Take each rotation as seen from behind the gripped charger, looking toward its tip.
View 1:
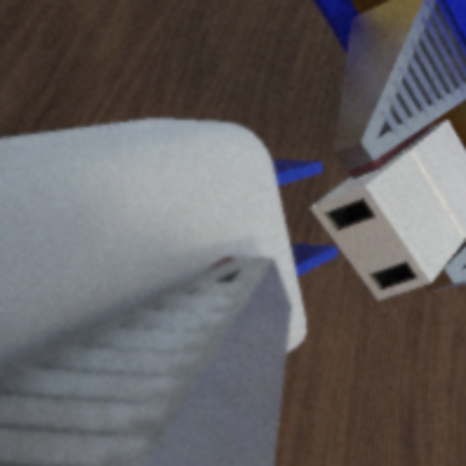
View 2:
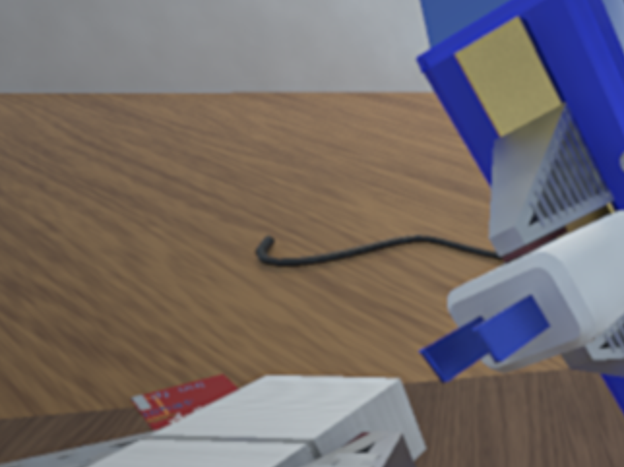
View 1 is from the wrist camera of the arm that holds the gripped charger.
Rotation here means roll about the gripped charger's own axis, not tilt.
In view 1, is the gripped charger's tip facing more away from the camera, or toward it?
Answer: Away
